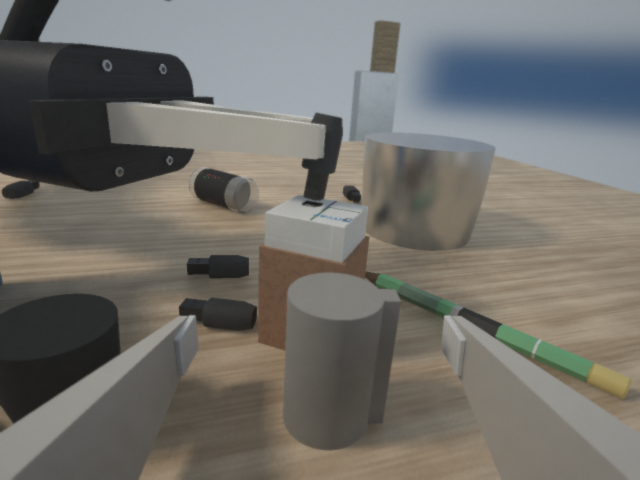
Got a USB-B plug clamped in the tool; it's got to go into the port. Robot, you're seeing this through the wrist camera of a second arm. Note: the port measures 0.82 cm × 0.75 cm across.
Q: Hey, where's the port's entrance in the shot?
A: [311, 204]
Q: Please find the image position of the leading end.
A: [312, 198]
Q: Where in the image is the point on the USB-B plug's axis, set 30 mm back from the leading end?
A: [326, 125]
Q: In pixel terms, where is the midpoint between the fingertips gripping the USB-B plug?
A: [330, 139]
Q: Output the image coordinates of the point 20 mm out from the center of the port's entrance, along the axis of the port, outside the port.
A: [314, 156]
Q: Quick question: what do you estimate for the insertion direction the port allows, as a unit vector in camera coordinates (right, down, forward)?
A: [-0.06, 0.93, 0.36]
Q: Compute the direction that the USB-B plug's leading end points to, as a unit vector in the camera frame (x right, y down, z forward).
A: [-0.20, 0.94, 0.29]
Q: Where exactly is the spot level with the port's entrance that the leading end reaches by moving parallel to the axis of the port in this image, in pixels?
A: [312, 203]
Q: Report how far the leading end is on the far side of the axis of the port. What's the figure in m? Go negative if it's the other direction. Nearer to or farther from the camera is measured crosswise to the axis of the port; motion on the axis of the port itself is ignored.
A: +0.0006
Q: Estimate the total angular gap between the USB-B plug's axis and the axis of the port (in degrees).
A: 9°
